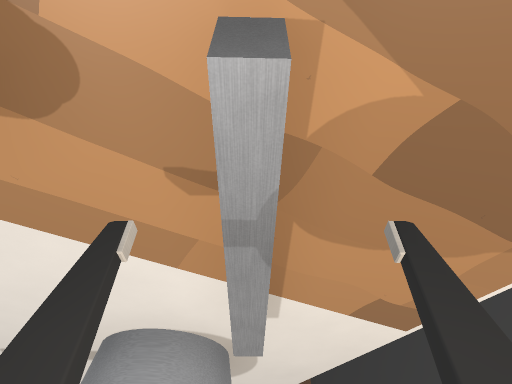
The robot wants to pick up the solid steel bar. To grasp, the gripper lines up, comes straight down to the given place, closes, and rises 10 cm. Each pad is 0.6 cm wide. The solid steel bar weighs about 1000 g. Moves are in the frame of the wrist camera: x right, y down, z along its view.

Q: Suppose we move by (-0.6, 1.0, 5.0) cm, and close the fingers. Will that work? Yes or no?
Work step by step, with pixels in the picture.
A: Open fingertips: (159, 234) and (335, 234)
Their height above the table: 0.5 cm
Way in: clear.
The fingers overlap it by 2.6 cm from their tips.
Width at the pads: 2.0 cm
Once gripped, the pads press on it head-on.
Weight: about 1000 g
Center of mass: (249, 252), 0.1 cm horizontally from the middle of where it's gripped
The pads can hold that.
Answer: Yes
